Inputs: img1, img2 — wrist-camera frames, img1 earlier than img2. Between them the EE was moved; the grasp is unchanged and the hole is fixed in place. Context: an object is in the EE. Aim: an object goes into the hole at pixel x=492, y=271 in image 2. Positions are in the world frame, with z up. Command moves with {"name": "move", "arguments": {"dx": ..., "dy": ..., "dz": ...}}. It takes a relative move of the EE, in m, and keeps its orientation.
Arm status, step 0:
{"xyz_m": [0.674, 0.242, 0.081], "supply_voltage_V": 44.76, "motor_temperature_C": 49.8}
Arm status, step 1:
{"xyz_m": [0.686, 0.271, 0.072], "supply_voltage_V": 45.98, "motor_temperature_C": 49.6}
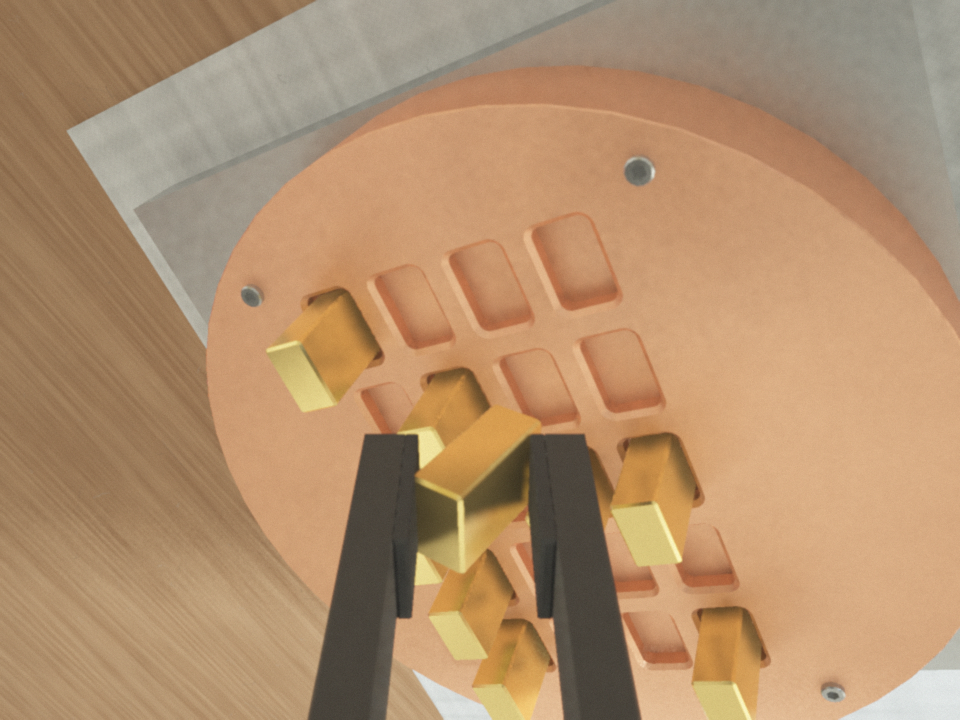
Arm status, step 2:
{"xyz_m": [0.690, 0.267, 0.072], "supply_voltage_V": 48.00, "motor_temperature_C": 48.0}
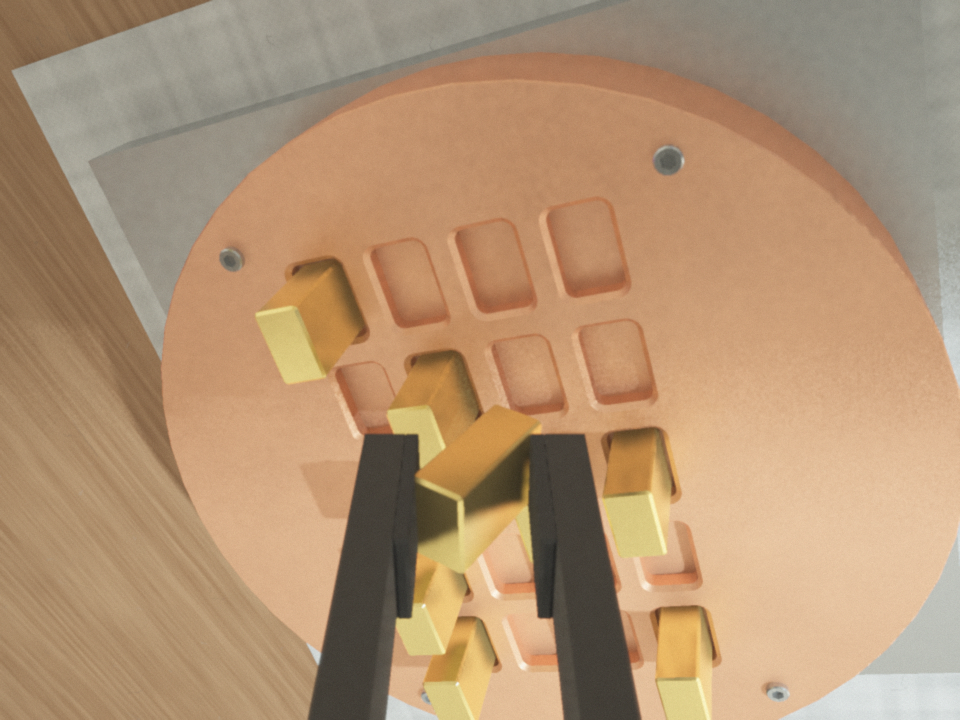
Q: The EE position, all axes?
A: [0.690, 0.267, 0.072]
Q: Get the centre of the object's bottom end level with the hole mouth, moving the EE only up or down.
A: {"name": "move", "arguments": {"dx": 0.000, "dy": 0.000, "dz": -0.028}}
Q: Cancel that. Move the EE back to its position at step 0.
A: {"name": "move", "arguments": {"dx": -0.016, "dy": -0.025, "dz": 0.009}}
